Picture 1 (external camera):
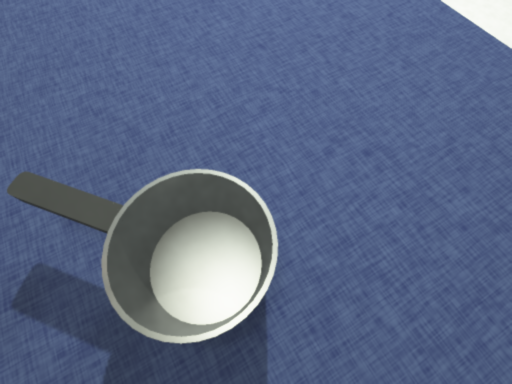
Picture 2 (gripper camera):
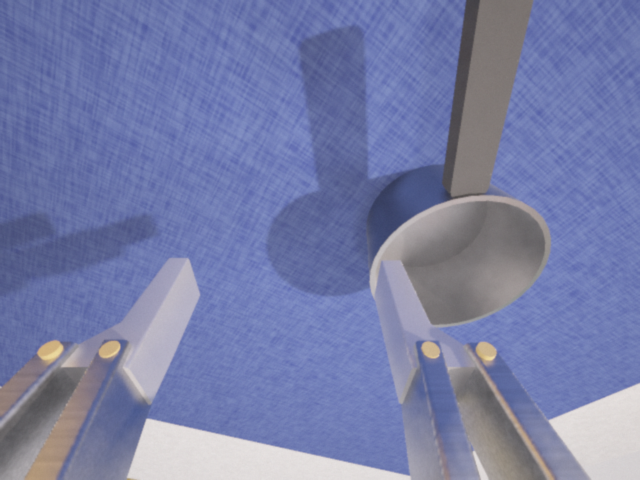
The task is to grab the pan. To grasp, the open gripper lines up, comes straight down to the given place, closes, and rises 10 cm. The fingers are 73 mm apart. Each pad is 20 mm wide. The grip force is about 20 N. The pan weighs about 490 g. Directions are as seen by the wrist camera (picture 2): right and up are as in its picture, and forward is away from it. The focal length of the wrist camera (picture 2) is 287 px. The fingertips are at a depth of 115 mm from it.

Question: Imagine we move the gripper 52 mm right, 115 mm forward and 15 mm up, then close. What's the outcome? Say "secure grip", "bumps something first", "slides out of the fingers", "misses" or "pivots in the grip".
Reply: secure grip

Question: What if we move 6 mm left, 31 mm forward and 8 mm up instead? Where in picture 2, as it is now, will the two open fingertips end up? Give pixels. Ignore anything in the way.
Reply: [209, 253] and [353, 255]

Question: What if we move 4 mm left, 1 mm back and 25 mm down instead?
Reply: [184, 341] and [369, 342]

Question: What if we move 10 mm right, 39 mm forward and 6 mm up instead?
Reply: [244, 256] and [380, 258]

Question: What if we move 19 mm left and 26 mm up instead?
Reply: [147, 213] and [330, 216]
